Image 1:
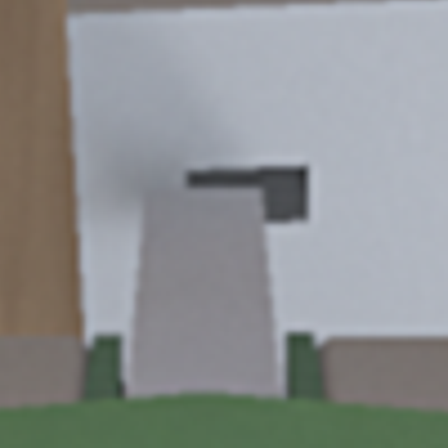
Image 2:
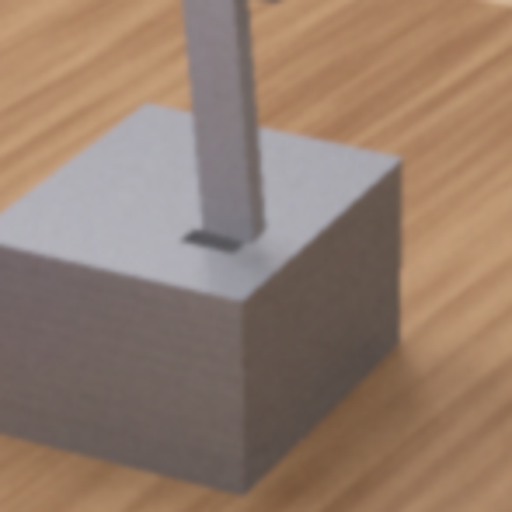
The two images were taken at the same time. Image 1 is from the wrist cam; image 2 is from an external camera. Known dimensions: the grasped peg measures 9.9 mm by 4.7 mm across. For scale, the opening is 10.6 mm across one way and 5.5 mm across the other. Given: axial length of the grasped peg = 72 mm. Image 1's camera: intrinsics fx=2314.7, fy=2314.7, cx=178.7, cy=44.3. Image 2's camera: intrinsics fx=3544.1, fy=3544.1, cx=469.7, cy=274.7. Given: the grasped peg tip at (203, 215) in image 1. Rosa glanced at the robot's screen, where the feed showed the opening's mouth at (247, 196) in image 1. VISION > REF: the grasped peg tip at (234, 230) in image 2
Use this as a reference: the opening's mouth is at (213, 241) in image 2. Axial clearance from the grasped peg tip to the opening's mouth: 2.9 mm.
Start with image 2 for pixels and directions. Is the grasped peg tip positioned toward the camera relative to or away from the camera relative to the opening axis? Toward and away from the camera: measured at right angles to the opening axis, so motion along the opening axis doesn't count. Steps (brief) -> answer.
Image 2: tip at (234, 230), opening at (213, 241)
Image 1: tip at (203, 215), opening at (247, 196)
Let g be the gap along the axis, d the offset away from image 2's camera, and s the offset to the right in image 2
s ≈ 3.6 mm
In image 2 it looks 1.8 mm out along the axis: 0.89 g + 0.45 d = 1.8
In image 1 it looks 1.1 mm out along the axis: 0.43 g + 0.83 d + 0.35 s = 1.1
Solving: g = 2.9 mm, d = -1.7 mm
So: toward

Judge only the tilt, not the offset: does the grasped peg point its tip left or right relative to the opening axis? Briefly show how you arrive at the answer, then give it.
Tip at (234, 230)
30 mm back along its center line: (222, 84)
If it were straight, that would be at (232, 69)
The difference has a component of 10.3 px left
At about 6.03 px/mm, that's 10.3 / 6.03 = 1.7 mm
Its rear end leans asin(1.7 / 30) = 3° that way, so its tip points right
So: right

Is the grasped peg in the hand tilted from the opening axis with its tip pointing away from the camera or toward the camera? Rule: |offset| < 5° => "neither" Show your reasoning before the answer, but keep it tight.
If it were straight, the grasped peg would be seen about 64° from end-on
It's seen about 54° from end-on
Its rear end leans 64 - 54 = 10° toward the camera, so its tip points away from the camera
So: away
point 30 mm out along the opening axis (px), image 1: (270, 367)
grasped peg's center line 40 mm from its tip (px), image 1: (203, 369)
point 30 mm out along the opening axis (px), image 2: (211, 81)
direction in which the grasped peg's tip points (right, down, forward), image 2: [0.03, 0.79, 0.61]
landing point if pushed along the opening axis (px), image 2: (234, 245)
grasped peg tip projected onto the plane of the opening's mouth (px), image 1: (202, 201)

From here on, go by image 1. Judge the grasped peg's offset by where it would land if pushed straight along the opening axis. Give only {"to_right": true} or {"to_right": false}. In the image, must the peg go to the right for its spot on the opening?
{"to_right": true}

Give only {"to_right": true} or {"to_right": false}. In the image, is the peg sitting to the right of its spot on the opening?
{"to_right": false}
